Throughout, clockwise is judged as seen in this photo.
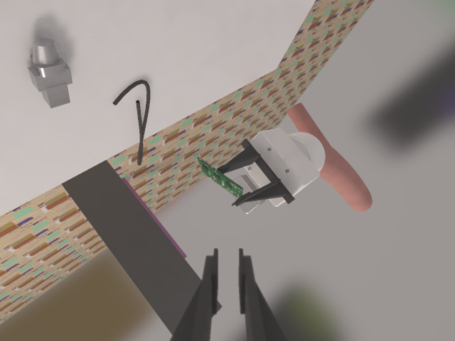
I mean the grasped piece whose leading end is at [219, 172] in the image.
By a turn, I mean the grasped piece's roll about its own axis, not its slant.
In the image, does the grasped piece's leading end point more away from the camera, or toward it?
Toward
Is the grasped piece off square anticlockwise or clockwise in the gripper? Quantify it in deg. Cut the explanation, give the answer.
Anticlockwise, 18°
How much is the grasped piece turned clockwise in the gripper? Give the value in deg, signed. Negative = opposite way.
-18
